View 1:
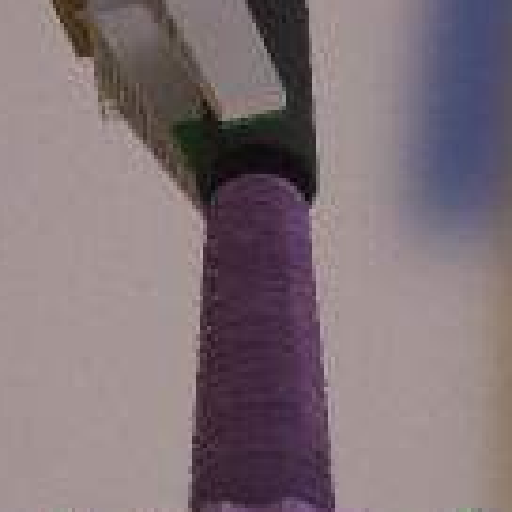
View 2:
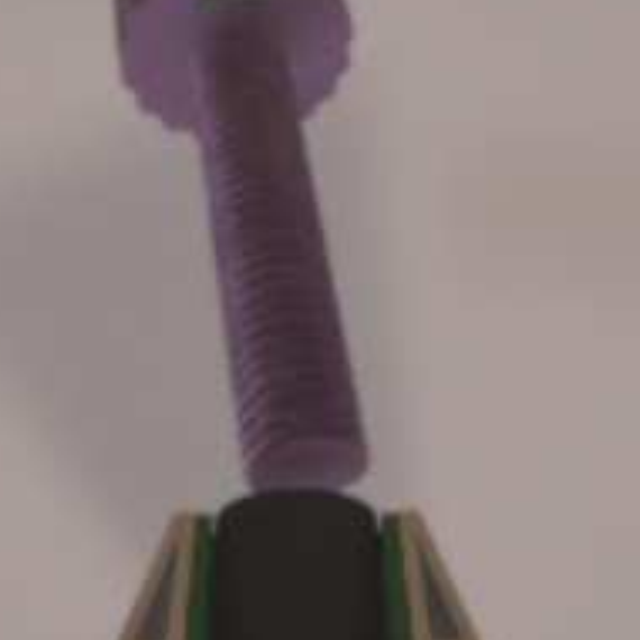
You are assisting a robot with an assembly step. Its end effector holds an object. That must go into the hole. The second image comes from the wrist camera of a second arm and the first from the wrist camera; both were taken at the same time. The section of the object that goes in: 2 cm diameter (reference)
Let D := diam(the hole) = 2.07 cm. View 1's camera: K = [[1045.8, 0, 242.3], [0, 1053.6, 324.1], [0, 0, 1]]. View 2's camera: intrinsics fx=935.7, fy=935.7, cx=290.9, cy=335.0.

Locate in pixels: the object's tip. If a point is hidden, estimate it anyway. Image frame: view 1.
(257, 216)

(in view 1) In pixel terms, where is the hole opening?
(257, 187)

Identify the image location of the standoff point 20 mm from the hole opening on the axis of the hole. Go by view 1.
(257, 258)

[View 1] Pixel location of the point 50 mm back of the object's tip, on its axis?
(260, 396)

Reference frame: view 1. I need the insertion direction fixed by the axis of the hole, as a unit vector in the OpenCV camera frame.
[0.01, -0.73, 0.69]

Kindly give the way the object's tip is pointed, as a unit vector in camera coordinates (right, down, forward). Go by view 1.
[0.00, -0.62, 0.78]

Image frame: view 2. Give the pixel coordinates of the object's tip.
(308, 475)

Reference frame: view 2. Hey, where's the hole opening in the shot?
(297, 517)

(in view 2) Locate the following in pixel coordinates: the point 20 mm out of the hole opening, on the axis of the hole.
(296, 396)

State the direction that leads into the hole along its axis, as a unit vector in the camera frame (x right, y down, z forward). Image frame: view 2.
[0.00, 0.85, -0.52]

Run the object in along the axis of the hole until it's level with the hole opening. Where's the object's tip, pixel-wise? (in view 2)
(308, 517)

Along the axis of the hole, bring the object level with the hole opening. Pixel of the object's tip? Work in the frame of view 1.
(257, 194)

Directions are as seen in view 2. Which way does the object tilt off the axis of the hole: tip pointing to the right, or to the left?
Right

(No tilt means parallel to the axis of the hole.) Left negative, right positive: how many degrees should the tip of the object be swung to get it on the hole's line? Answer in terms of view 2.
-8°
